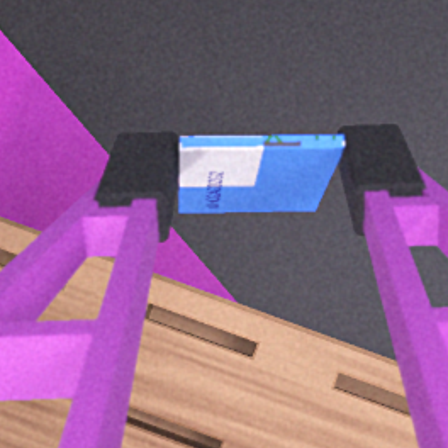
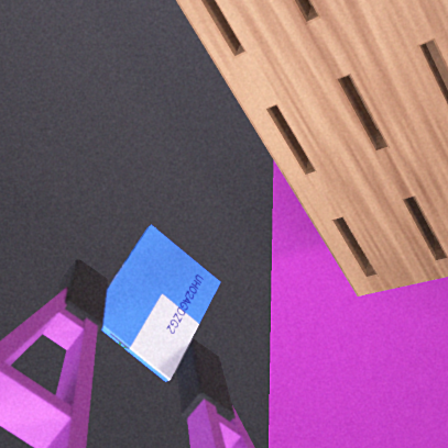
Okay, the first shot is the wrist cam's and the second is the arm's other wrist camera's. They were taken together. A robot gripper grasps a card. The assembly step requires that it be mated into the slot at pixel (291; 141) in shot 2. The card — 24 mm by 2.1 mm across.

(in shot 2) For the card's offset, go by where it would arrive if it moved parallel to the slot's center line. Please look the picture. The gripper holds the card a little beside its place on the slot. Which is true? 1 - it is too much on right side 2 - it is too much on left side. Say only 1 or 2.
2

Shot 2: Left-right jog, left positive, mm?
-18.8 mm

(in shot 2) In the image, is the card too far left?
Yes

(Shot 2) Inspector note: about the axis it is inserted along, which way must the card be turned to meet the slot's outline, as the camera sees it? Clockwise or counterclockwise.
clockwise

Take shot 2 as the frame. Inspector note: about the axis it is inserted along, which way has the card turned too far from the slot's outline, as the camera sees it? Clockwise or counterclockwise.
counterclockwise

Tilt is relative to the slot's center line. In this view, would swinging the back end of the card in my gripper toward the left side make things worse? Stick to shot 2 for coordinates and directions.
Yes

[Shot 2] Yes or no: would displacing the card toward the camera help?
Yes

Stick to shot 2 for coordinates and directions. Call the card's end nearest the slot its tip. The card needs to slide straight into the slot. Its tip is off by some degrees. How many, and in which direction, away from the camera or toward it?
7 degrees, toward the camera.

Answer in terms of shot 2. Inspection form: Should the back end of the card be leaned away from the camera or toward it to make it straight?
The back end should be leaned 7° toward the camera.

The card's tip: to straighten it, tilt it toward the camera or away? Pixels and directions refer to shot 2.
Away, by 7°.
